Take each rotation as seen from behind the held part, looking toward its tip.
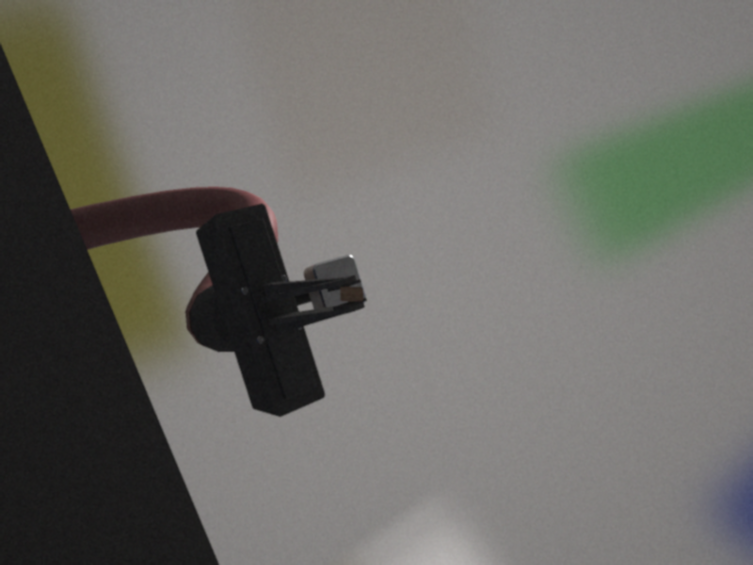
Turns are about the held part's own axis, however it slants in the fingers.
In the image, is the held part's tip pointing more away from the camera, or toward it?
toward

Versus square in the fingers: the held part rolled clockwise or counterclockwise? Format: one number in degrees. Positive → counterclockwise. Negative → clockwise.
17
